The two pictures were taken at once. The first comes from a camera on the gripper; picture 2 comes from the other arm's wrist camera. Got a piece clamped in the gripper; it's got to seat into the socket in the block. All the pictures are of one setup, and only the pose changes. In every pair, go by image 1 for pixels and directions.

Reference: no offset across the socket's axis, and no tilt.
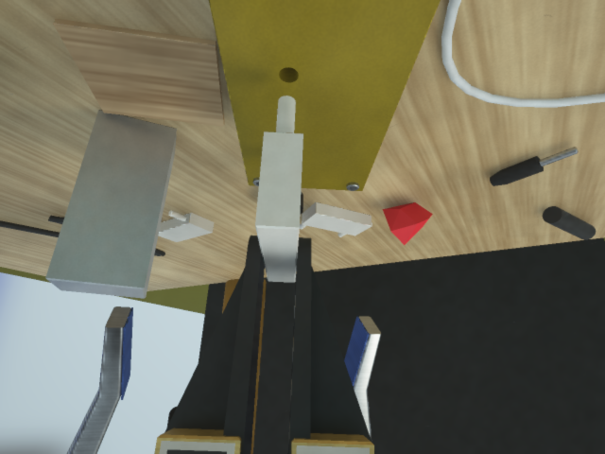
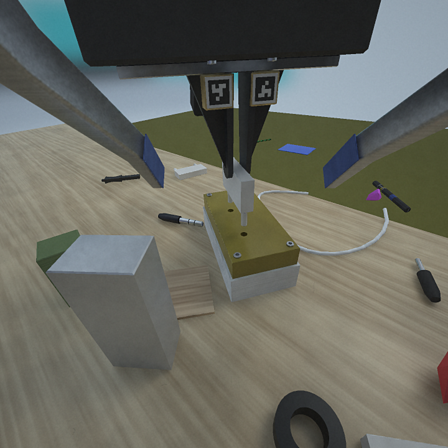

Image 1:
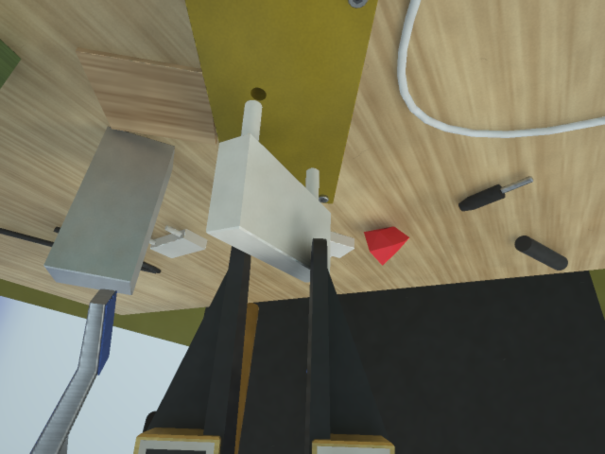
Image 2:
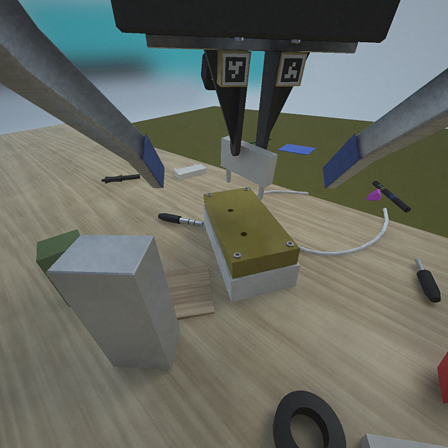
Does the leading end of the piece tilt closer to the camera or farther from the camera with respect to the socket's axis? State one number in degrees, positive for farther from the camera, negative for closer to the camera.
-6
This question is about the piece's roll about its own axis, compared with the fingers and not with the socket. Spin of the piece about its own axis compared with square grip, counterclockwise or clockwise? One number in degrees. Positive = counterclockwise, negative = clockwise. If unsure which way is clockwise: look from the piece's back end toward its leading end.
29
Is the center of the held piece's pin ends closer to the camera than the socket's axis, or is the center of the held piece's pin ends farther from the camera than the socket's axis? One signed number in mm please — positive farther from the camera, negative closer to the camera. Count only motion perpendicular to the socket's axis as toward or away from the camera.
-20
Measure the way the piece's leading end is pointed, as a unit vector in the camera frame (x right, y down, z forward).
[0.04, -0.93, 0.38]
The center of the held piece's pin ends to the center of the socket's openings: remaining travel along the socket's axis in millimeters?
20 mm

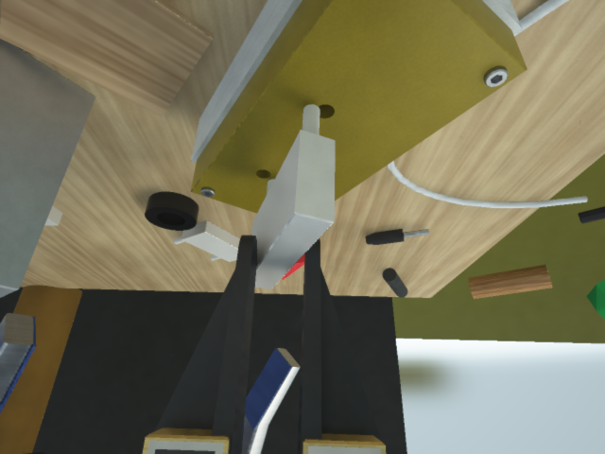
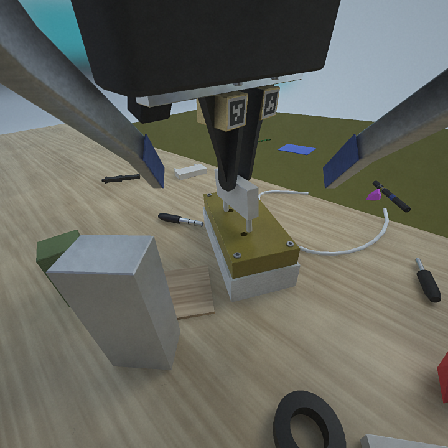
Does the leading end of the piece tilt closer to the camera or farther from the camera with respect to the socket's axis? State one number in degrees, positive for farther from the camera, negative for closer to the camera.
2
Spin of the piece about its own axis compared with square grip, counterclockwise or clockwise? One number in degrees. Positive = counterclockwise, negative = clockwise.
-18
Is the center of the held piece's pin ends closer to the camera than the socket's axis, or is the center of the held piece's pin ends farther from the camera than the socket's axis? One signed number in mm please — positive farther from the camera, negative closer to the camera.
0
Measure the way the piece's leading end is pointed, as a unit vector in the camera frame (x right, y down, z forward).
[0.05, -0.87, 0.49]
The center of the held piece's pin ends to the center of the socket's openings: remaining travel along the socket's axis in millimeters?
1 mm

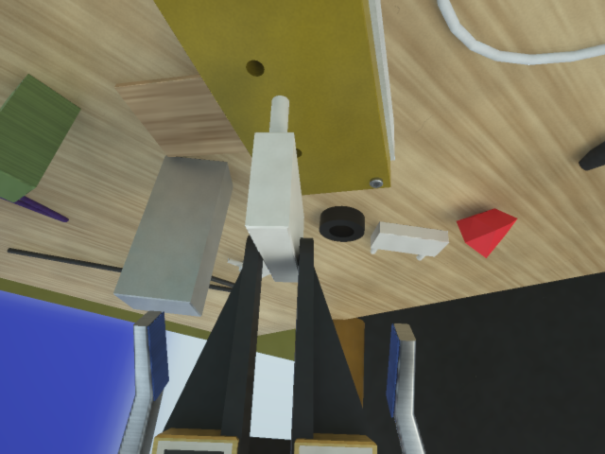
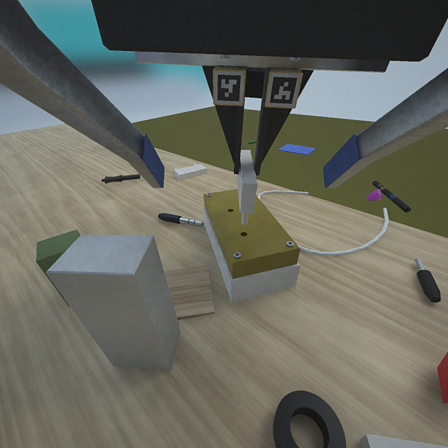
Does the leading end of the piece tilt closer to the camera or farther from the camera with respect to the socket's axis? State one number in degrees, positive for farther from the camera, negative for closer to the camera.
-6
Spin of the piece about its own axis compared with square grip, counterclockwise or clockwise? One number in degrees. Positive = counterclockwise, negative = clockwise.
5
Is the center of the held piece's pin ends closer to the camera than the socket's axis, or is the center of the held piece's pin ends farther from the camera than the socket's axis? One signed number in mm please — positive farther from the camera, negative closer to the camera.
-2
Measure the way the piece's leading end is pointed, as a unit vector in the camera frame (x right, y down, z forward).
[0.04, -0.93, 0.38]
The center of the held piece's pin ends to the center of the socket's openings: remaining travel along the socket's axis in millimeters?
12 mm

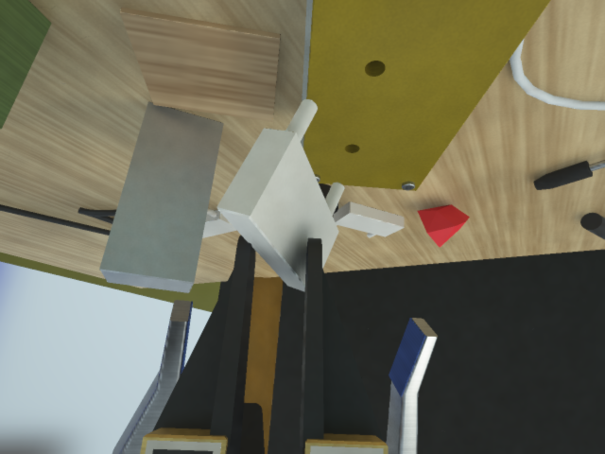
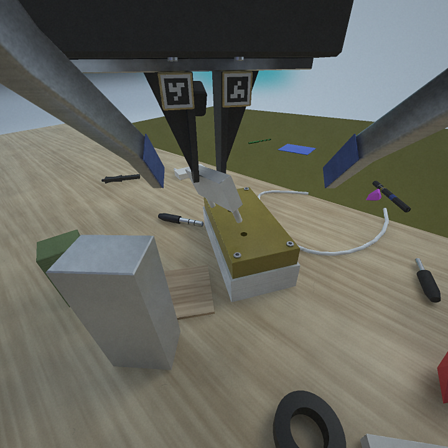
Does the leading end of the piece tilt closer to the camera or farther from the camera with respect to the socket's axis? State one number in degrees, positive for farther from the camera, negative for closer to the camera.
3
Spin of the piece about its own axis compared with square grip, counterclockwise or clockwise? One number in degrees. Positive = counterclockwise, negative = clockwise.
21
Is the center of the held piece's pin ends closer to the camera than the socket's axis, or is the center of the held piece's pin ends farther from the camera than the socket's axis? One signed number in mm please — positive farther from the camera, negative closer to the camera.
2
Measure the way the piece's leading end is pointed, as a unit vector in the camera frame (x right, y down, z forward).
[0.40, -0.84, 0.36]
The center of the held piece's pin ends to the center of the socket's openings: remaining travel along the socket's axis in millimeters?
12 mm
